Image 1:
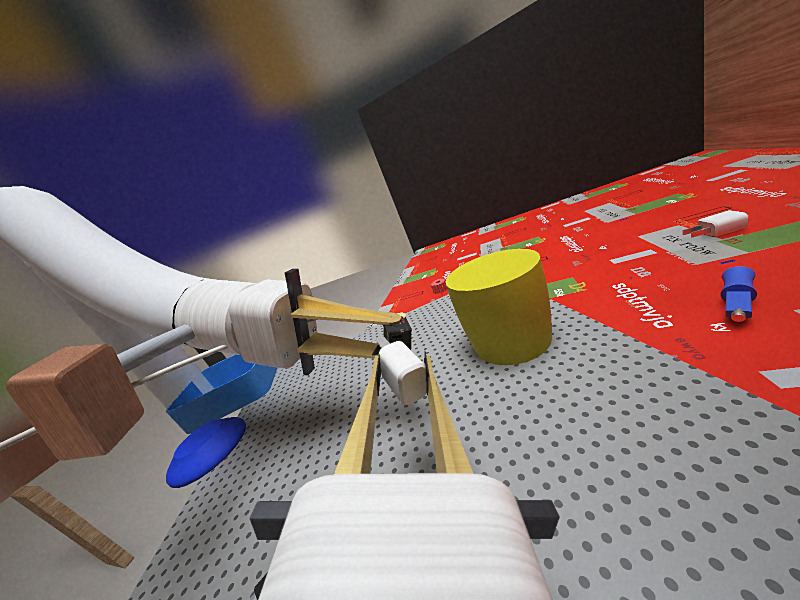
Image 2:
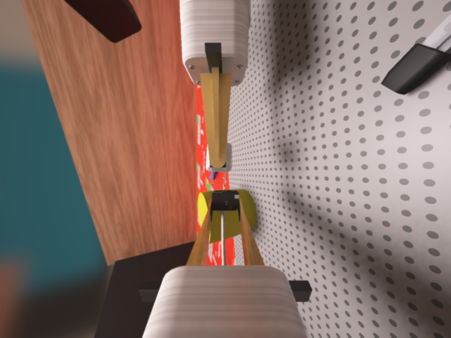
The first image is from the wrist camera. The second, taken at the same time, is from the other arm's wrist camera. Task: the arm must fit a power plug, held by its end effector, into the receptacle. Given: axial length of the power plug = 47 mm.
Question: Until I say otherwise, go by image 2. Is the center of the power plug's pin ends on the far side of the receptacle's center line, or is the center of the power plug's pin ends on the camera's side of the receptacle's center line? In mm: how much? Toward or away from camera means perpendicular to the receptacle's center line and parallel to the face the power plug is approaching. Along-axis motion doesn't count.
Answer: camera's side, 13.2 mm

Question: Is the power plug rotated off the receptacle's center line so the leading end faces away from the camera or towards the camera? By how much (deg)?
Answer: towards, 17°

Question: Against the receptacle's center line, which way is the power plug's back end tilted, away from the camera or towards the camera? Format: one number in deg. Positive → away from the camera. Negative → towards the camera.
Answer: 17

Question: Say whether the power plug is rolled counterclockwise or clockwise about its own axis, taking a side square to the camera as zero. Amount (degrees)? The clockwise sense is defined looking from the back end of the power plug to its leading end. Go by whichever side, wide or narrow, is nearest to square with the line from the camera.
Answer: Unclear from this view: somewhere between 24° clockwise and 10° counterclockwise. I'd look again from closer, or from another side.

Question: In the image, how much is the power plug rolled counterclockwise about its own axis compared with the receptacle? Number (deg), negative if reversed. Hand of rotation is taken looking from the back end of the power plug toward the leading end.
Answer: 6

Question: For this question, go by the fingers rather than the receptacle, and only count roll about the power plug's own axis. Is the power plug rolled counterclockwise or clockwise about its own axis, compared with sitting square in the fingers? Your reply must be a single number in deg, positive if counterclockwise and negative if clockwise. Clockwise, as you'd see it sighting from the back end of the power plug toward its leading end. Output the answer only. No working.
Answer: 5
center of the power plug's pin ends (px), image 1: [380, 346]
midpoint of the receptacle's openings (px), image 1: [397, 344]
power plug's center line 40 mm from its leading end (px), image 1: [409, 379]
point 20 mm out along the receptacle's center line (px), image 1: [402, 359]
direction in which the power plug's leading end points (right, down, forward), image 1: [-0.48, -0.35, 0.80]
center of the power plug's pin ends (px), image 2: [218, 185]
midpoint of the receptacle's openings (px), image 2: [223, 191]
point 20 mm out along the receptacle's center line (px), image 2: [223, 173]
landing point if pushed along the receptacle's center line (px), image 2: [218, 192]
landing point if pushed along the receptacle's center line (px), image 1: [379, 340]
